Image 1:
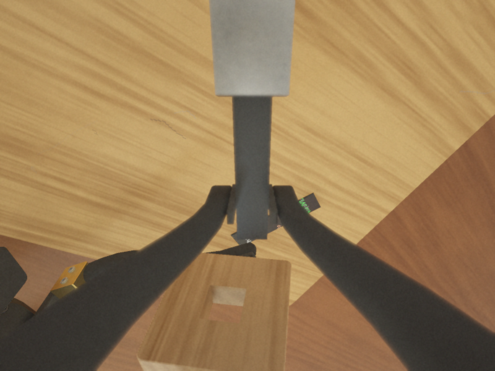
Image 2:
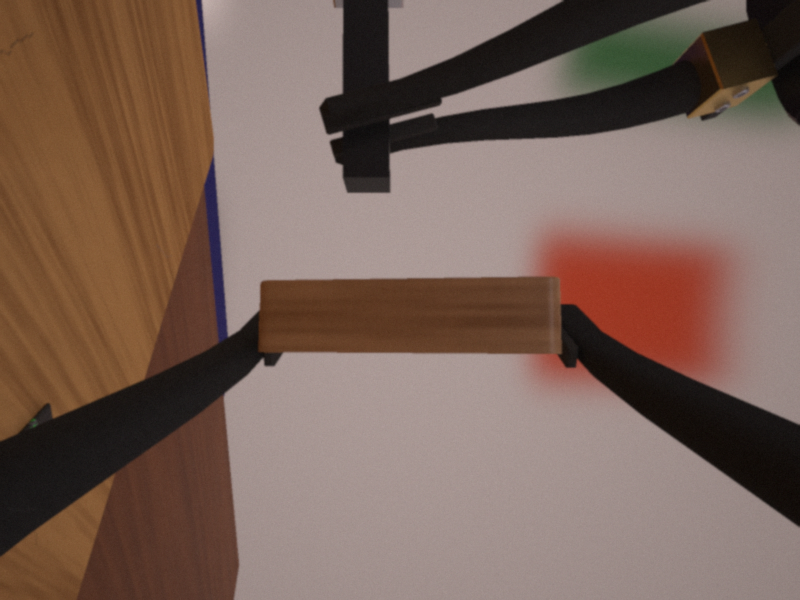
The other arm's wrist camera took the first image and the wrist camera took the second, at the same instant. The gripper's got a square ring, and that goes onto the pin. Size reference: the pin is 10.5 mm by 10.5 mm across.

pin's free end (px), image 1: [252, 229]
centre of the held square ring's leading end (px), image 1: [223, 302]
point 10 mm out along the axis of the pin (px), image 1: [252, 249]
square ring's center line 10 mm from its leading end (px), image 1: [225, 318]
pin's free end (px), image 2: [367, 185]
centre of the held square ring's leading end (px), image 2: [419, 292]
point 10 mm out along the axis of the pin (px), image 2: [367, 227]
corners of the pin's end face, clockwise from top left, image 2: [342, 177], [389, 177], [390, 192], [347, 193]
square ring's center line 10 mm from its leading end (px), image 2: [419, 341]
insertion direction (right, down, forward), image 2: [-0.01, -0.99, 0.11]
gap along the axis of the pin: 26.9 mm
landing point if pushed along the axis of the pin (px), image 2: [417, 167]
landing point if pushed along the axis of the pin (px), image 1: [219, 252]

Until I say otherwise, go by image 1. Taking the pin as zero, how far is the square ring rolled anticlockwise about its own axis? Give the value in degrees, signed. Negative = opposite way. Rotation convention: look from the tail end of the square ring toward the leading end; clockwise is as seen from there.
+8.8

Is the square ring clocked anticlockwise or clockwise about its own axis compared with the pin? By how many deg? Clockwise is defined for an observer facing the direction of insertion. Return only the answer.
anticlockwise, 8.8°

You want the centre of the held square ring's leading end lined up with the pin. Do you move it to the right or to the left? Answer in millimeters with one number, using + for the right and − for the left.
+11.6

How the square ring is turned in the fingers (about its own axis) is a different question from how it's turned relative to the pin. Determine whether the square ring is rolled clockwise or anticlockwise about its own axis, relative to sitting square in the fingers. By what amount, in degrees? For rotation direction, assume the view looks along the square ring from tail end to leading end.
anticlockwise, 6.3°

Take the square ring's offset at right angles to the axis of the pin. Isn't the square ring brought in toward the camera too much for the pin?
Yes

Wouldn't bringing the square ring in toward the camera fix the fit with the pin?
No

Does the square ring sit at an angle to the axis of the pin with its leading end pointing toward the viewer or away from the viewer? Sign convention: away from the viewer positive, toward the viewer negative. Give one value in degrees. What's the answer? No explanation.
-0.8

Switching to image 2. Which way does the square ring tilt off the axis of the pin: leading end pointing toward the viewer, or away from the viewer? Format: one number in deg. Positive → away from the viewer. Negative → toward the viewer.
-2.1
